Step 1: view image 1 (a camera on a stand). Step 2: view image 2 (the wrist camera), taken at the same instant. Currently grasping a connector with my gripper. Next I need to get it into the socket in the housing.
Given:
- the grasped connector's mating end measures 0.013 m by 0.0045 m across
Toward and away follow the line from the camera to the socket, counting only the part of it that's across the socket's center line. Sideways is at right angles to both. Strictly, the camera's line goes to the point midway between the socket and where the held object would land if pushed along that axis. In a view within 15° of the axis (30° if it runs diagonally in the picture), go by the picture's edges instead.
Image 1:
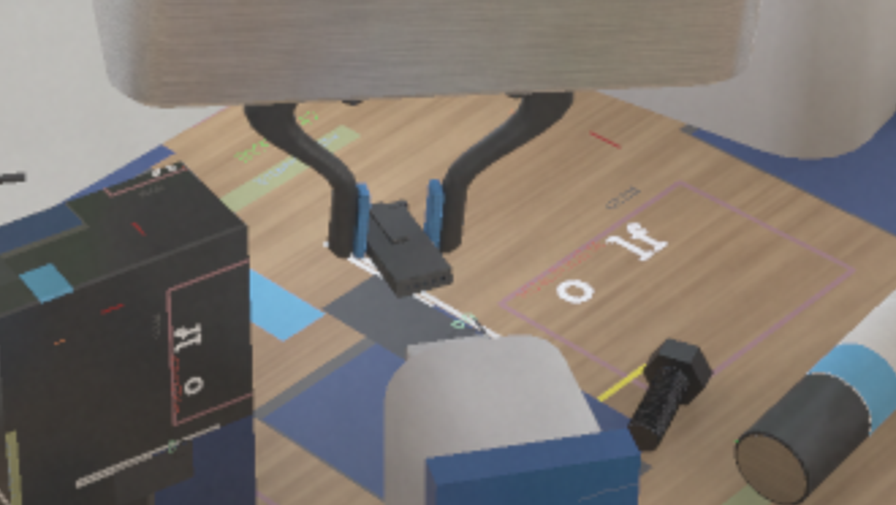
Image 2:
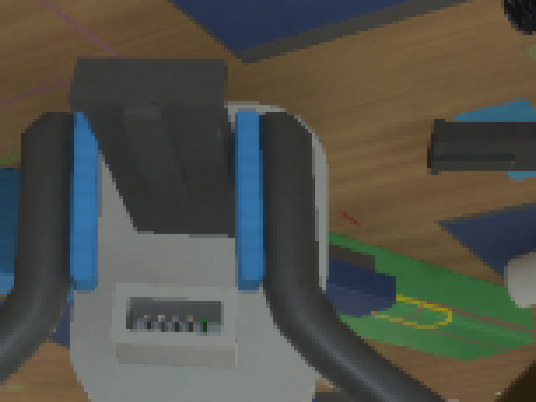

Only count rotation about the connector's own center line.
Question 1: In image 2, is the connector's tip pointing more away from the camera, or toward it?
away
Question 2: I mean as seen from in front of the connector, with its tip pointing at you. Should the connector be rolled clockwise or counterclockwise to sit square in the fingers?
clockwise
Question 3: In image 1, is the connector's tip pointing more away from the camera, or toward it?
toward
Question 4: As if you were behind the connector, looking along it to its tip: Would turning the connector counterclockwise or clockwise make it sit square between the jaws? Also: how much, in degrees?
counterclockwise, 8.0°
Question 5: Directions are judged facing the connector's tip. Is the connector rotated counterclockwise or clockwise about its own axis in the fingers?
counterclockwise
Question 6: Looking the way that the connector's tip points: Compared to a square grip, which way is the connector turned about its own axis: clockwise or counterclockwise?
clockwise
